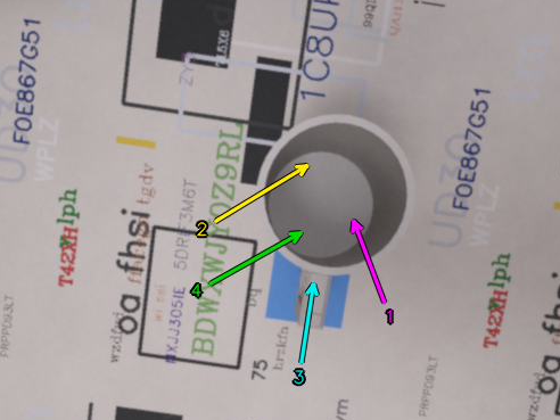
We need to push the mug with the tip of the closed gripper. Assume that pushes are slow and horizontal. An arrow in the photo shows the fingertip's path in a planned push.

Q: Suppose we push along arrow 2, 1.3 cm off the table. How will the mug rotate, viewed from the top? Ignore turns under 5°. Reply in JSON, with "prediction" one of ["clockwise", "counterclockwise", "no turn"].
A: {"prediction": "clockwise"}
